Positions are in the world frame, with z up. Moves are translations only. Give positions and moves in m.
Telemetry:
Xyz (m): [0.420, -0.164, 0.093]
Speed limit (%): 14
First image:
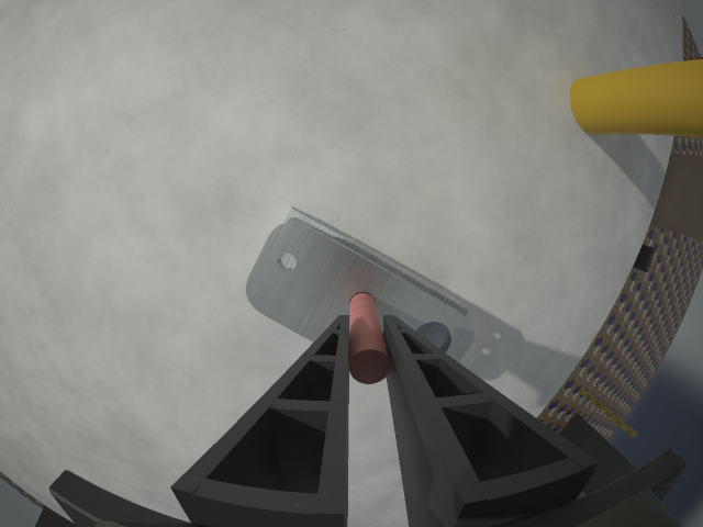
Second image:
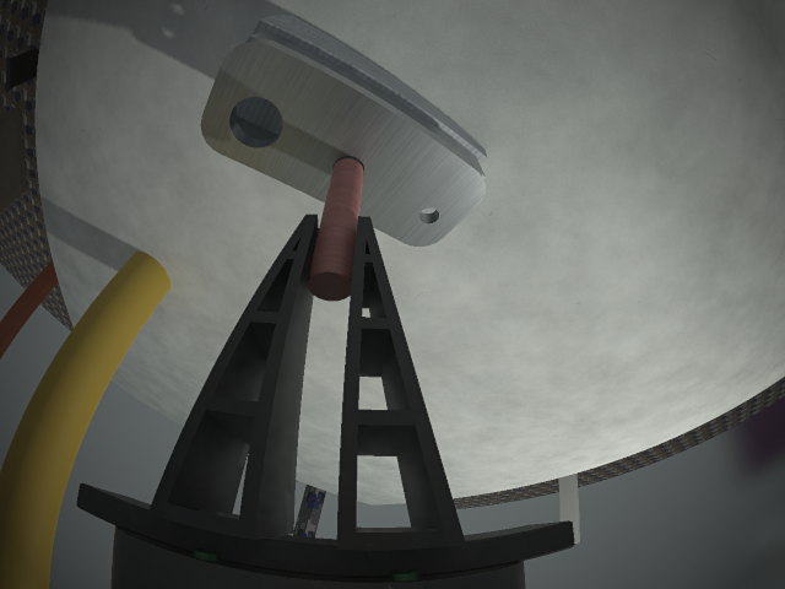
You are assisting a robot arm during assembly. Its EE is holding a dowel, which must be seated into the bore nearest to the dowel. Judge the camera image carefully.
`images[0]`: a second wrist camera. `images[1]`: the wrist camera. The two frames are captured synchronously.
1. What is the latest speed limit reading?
14%
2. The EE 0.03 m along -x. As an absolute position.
[0.390, -0.164, 0.093]
